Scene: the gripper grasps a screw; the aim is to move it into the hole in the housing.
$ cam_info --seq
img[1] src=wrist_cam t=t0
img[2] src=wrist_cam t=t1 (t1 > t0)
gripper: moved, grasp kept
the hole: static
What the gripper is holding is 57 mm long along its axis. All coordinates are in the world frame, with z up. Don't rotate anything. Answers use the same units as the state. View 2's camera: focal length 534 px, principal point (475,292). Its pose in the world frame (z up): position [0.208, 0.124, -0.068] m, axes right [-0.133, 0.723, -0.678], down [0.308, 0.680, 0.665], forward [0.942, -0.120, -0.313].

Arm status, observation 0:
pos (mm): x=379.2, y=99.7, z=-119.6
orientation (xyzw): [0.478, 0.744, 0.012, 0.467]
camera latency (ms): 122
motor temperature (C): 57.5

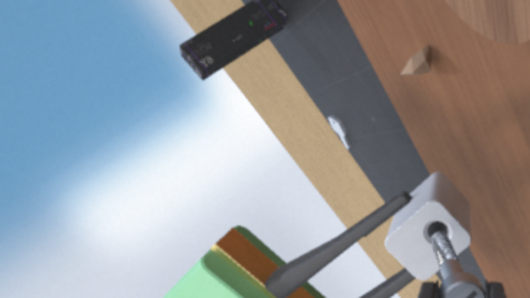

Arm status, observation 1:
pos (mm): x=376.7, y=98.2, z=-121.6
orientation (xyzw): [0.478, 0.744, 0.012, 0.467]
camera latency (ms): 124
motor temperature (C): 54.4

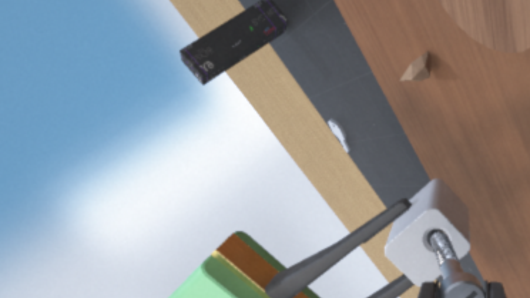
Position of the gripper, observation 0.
x=379.2, y=99.7, z=-119.6
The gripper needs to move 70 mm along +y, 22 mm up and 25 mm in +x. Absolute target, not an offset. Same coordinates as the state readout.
x=401.7, y=168.2, z=-99.6
